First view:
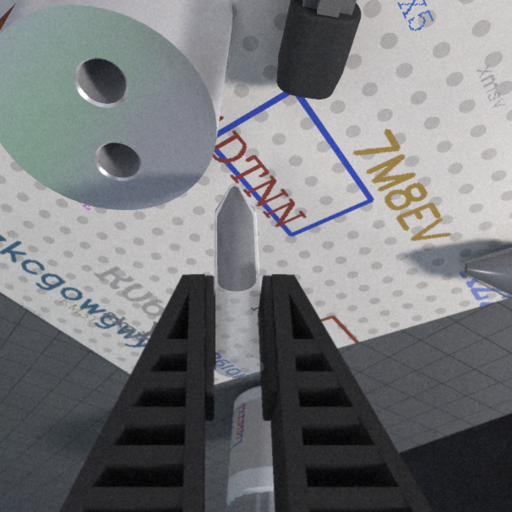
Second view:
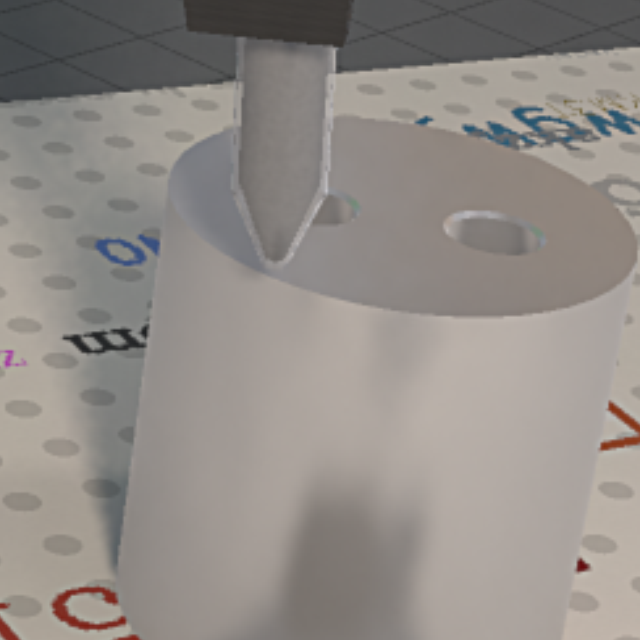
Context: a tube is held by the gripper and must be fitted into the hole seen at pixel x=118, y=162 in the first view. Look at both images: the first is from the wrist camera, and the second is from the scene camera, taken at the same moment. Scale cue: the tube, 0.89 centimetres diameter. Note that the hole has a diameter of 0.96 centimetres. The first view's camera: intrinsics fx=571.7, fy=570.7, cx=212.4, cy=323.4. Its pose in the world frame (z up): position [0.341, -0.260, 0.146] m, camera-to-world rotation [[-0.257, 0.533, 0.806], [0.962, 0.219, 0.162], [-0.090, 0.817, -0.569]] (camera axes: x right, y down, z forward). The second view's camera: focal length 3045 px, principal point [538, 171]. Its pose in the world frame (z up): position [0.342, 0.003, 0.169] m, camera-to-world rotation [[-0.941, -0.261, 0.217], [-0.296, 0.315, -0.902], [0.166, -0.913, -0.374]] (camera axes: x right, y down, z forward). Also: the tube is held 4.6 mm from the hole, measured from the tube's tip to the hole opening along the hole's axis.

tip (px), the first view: [234, 186]
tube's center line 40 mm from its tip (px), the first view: [238, 349]
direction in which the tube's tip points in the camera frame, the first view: [0.00, -0.86, 0.51]
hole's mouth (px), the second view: [309, 203]
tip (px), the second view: [274, 264]
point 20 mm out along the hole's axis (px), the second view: [337, 19]
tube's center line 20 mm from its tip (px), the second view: [285, 69]
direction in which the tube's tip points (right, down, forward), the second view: [-0.09, 0.89, 0.46]
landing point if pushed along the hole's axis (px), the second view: [268, 308]
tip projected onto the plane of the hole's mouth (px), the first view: [235, 172]

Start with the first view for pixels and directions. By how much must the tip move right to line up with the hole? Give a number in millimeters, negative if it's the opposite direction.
-25.9

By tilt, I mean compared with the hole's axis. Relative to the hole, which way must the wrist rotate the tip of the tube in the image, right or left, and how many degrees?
Right, 5.9 degrees

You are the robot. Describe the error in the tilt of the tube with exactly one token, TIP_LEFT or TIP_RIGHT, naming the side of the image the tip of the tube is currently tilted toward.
TIP_LEFT
